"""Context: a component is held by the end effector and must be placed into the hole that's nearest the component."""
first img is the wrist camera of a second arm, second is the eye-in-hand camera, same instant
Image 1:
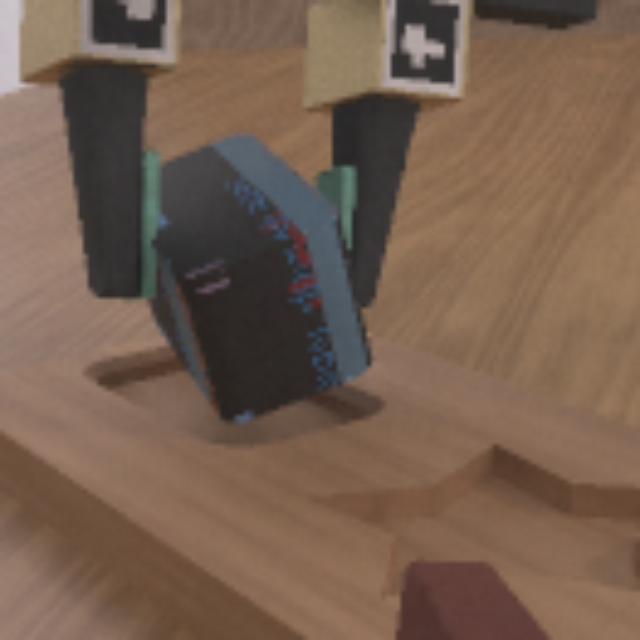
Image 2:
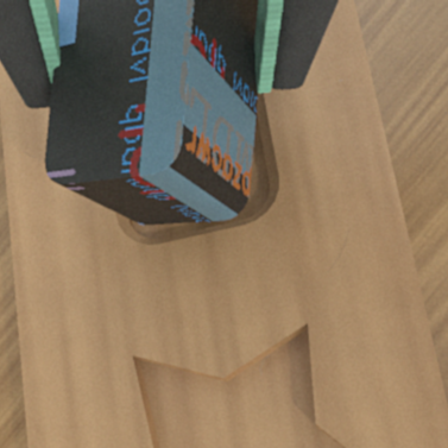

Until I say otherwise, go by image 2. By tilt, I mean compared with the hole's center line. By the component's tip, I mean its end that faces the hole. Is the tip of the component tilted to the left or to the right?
The tip is tilted to the right.

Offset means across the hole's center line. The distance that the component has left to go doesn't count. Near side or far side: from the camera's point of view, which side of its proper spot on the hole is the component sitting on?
Near side

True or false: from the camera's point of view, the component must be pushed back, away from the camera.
True

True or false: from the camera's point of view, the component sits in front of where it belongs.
True

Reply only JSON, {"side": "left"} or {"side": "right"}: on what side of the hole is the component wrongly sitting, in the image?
{"side": "right"}

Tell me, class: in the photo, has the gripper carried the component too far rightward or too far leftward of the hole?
It has carried it too far rightward.

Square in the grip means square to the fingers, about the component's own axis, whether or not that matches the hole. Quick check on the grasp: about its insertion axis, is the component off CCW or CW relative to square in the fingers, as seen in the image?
CW

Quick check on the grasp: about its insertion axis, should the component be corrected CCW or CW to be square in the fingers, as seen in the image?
CCW

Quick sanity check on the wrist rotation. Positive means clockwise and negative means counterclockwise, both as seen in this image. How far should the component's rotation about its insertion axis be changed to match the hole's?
-15°

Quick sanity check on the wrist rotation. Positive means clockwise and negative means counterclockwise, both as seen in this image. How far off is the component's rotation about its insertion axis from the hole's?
15°

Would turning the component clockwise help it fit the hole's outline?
No.
